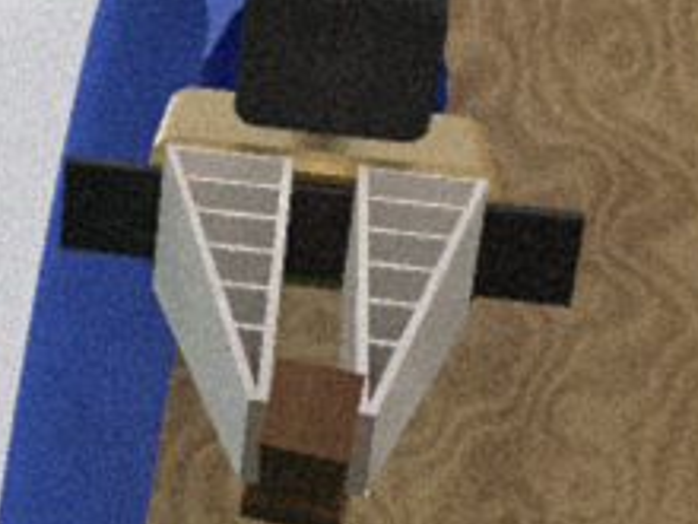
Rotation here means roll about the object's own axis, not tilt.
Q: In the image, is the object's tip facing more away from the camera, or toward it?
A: Toward

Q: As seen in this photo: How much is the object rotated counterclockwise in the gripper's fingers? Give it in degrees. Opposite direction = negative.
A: -6
